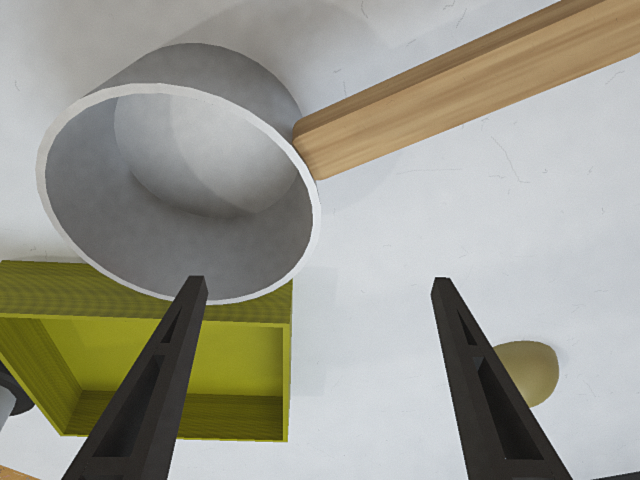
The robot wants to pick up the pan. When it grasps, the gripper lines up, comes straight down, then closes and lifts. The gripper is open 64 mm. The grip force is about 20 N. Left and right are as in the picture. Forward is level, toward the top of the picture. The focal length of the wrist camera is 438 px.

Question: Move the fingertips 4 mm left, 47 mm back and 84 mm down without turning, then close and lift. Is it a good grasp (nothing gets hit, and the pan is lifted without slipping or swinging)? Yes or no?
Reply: No

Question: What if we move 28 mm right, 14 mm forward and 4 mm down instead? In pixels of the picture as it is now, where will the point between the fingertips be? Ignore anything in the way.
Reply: (425, 239)

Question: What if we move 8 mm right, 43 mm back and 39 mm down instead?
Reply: (338, 284)

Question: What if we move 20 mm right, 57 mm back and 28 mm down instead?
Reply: (366, 326)

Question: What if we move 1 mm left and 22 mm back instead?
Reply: (315, 332)

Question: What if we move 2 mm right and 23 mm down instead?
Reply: (325, 232)

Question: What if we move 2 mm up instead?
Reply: (319, 289)

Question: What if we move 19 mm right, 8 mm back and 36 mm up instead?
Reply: (399, 422)

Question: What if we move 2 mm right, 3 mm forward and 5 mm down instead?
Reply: (326, 263)
